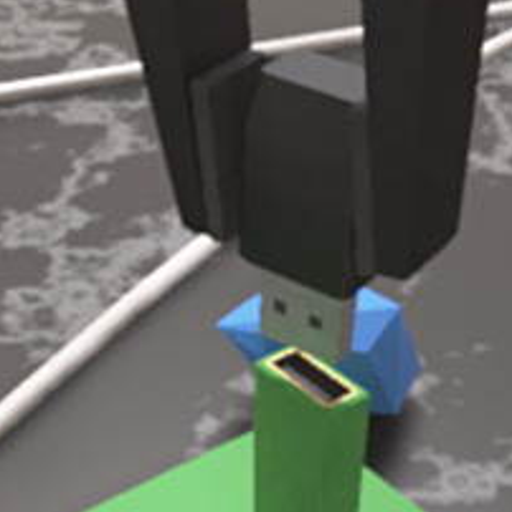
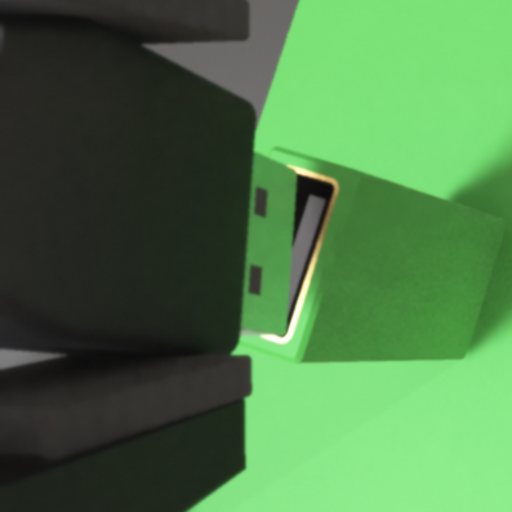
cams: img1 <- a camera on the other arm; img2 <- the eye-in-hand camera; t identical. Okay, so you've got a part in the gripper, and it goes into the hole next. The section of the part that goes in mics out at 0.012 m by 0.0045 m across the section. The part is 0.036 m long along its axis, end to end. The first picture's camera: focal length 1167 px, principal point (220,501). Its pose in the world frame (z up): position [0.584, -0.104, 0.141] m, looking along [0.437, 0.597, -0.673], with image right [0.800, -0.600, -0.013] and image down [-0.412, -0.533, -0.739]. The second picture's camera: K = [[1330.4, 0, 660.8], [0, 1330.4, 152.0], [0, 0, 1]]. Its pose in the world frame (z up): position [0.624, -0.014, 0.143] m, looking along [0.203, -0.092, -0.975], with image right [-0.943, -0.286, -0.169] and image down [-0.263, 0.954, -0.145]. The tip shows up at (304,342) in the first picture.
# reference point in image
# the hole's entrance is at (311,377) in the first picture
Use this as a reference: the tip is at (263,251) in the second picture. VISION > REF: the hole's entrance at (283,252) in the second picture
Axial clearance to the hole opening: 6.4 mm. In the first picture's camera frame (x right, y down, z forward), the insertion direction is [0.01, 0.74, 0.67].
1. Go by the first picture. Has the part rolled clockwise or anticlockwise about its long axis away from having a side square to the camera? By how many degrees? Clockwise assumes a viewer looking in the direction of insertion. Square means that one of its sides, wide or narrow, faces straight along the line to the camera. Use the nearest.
Clockwise, 31 degrees
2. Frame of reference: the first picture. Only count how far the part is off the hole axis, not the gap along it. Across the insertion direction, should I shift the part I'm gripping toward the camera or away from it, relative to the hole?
I should shift it away from the camera.
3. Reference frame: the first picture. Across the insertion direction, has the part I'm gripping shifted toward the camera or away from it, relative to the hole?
It has shifted toward the camera.
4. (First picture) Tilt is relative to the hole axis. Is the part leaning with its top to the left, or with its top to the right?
Top to the right
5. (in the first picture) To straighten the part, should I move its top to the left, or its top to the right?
Top to the left
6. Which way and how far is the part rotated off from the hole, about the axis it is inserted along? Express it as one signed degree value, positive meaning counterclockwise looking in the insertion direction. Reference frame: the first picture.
+17°
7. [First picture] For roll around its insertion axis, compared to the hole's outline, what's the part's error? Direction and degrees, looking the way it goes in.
Counterclockwise 17°
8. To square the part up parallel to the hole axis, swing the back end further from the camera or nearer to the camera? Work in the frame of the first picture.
Further
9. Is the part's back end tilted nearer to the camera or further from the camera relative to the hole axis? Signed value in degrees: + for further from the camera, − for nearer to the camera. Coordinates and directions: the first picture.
-3
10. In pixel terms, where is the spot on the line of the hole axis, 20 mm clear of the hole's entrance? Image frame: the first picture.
(317,245)
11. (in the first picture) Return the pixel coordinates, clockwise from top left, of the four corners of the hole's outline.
(268,362), (295,349), (355,392), (327,405)
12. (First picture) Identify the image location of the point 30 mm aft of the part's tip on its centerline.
(322,128)
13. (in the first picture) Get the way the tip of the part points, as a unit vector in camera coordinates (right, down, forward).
[-0.02, 0.71, 0.71]
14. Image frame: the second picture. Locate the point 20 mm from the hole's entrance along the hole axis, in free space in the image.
(139,229)
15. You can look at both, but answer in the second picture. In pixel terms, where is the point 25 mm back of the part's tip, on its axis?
(59,193)
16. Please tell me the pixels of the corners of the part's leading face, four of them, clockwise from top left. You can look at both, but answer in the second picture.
(240,170), (298,169), (287,336), (227,335)
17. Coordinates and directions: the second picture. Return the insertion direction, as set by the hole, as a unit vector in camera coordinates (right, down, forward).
[0.17, 0.14, 0.97]
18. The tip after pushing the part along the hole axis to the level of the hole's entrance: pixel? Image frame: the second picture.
(301,257)
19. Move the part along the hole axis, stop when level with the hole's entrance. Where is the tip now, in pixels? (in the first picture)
(302,381)
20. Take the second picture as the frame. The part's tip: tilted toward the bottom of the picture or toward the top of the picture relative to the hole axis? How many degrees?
Down, 3 degrees
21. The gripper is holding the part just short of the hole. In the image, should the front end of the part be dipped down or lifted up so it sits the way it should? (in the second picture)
up
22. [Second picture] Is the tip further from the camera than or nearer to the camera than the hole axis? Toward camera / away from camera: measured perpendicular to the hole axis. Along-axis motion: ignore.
Nearer
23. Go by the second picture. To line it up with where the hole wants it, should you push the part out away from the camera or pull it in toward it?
Push out
